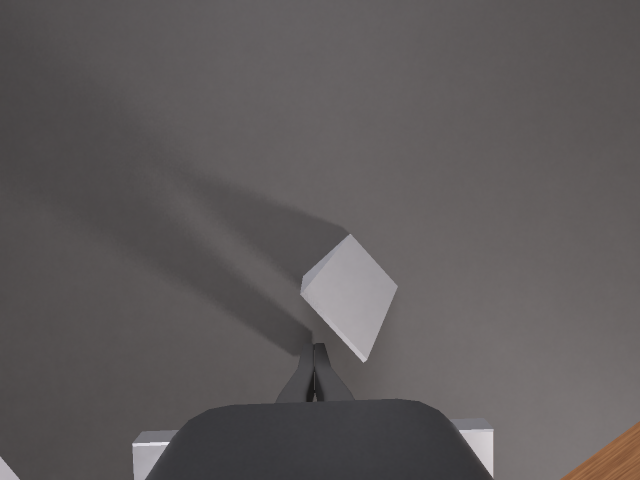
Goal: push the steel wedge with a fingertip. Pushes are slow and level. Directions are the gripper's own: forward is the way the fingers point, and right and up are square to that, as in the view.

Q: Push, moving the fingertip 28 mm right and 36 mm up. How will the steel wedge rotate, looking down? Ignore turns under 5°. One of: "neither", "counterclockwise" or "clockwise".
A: counterclockwise

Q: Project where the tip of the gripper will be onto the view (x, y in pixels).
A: [364, 288]

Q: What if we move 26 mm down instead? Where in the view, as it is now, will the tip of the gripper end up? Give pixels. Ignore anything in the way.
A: [315, 401]

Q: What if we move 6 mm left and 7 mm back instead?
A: [302, 361]
